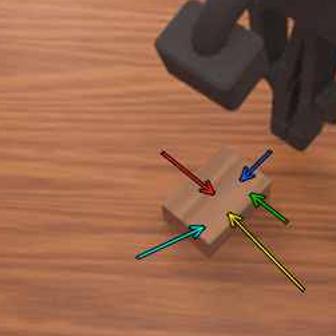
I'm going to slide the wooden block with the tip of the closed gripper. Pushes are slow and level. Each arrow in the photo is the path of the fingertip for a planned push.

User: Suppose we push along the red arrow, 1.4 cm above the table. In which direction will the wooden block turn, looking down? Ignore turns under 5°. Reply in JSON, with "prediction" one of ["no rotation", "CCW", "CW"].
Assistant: {"prediction": "no rotation"}
